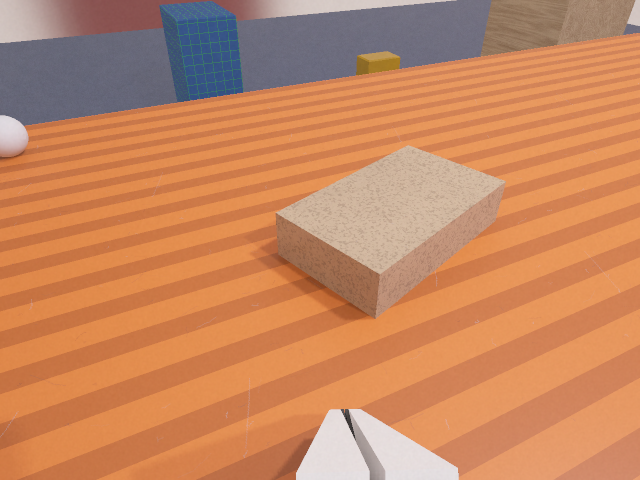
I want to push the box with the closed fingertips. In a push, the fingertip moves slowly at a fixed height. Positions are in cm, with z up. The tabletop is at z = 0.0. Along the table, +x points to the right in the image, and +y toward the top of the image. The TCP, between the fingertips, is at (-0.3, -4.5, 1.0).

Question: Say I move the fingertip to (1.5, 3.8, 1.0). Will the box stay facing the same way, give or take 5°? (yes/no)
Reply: yes
